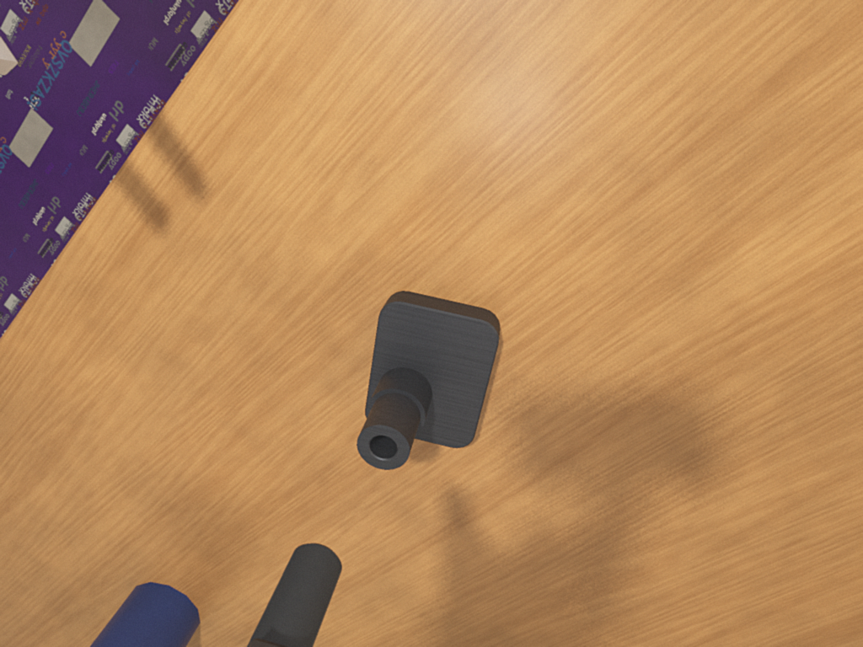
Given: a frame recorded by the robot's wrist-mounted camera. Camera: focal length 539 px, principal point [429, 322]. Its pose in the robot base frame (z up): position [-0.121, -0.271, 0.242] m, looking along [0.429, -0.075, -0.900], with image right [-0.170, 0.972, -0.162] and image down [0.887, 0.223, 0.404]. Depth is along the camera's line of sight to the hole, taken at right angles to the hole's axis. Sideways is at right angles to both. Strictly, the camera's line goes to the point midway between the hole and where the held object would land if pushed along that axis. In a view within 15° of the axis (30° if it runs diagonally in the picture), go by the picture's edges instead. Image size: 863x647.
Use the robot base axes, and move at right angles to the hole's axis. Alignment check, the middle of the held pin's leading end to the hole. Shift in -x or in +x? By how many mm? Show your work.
Move right ≈ 4.6 mm, along [0.18, 0.98, 0.00]
Move away from the camera ≈ 39.3 mm, along [0.98, -0.18, 0.00]
x: 4.6 × 0.18 + 39.3 × 0.98 = 39.3 mm
=> 39.3 mm +x

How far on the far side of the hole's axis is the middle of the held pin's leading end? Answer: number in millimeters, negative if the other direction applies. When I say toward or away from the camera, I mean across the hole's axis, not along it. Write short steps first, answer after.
Tip at [319, 558], hole at [383, 448]
Gap along the axis ≈ 85.5 mm
Pushed straight in, it lands at [405, 359]
Its miss has a component of 90.1 px towards the camera
Scale that way ≈ 2.3 px/mm
Offset = 90.1 / 2.3 = 39.2 mm
=> -39.2

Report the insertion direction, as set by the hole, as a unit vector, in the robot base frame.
[0.00, 0.00, -1.00]

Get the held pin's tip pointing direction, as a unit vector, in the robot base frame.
[-0.03, 0.01, -1.00]

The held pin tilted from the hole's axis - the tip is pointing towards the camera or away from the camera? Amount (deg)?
2° towards

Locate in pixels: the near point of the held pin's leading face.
[324, 545]

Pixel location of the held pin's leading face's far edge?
[314, 570]

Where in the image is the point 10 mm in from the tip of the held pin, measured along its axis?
[299, 602]

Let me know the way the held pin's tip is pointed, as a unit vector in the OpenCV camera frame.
[0.17, -0.43, 0.89]
